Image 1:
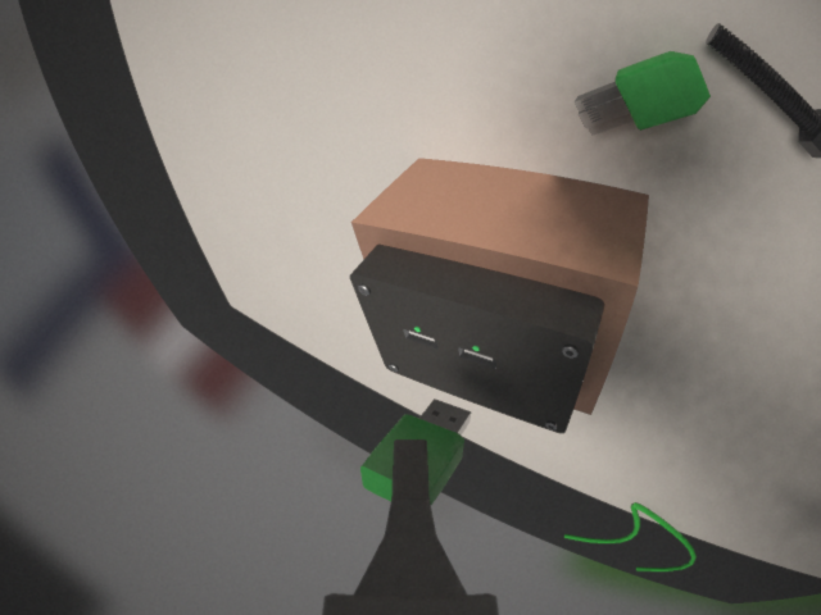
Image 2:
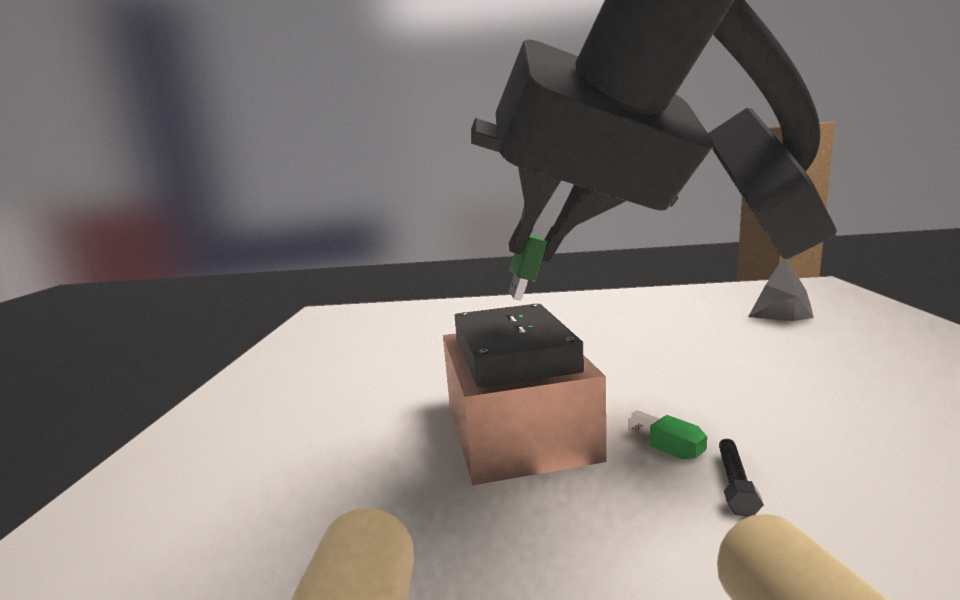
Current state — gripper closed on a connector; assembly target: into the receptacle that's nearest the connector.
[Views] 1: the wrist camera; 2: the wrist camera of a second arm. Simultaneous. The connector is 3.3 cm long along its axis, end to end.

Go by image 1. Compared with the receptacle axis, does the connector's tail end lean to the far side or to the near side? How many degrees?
20.3° to the near side

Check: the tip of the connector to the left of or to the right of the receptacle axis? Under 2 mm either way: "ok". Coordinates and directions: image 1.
ok

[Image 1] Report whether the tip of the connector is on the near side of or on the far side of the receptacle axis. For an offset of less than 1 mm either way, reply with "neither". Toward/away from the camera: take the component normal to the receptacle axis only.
far side

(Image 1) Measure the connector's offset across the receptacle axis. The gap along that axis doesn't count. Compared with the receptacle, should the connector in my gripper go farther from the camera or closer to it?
It should go closer to the camera.
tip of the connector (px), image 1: (452, 409)
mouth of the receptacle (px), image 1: (477, 358)
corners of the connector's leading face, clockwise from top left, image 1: (434, 397), (471, 411), (470, 422), (433, 408)
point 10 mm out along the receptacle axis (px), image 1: (463, 383)
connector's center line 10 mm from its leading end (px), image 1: (436, 431)
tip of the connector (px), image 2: (514, 296)
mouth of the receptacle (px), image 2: (520, 328)
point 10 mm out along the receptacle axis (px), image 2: (519, 310)
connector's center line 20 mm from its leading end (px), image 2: (526, 261)
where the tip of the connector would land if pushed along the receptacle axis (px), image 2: (516, 329)
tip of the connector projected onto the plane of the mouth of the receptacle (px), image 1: (477, 362)

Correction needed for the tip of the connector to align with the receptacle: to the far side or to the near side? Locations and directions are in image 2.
far side

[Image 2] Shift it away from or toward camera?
Away
